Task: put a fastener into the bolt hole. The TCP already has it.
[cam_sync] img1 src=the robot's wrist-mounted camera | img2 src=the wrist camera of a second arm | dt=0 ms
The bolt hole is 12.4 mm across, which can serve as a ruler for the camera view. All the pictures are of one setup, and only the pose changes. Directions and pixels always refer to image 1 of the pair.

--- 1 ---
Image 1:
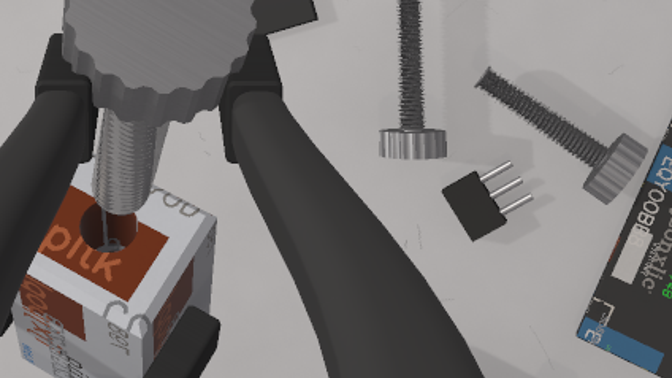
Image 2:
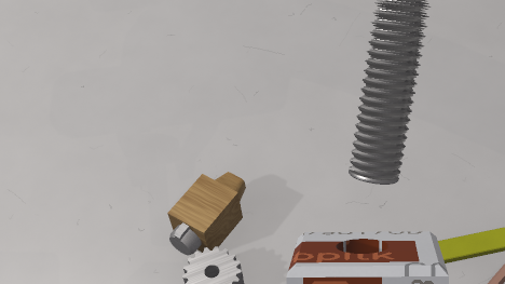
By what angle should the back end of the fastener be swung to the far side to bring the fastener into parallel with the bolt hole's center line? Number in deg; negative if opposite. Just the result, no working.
8.5
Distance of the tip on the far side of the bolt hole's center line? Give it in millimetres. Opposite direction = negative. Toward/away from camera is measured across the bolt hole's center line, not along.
-0.4
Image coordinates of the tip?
[120, 188]
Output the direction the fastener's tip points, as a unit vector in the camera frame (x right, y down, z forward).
[-0.11, 0.53, 0.84]

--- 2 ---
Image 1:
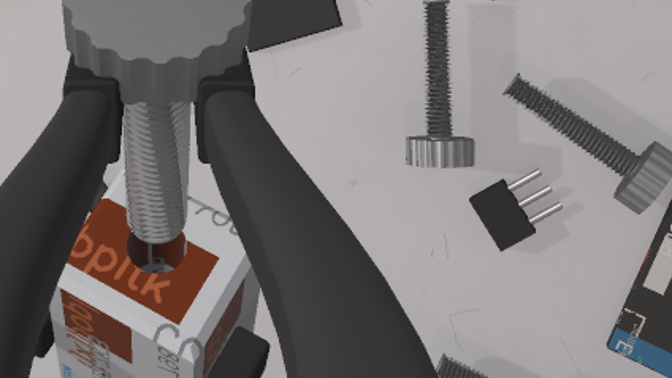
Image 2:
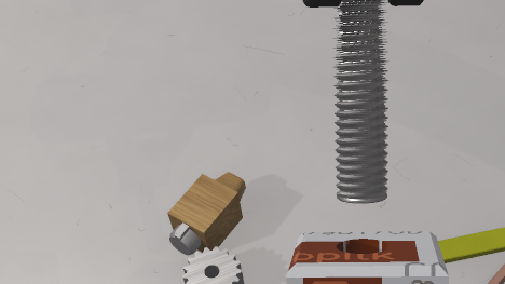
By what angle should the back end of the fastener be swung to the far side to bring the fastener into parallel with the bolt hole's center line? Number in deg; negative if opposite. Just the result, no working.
0.0
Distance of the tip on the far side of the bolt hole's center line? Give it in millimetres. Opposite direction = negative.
0.0
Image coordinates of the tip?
[156, 218]
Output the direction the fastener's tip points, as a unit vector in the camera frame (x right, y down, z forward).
[0.00, 0.65, 0.76]
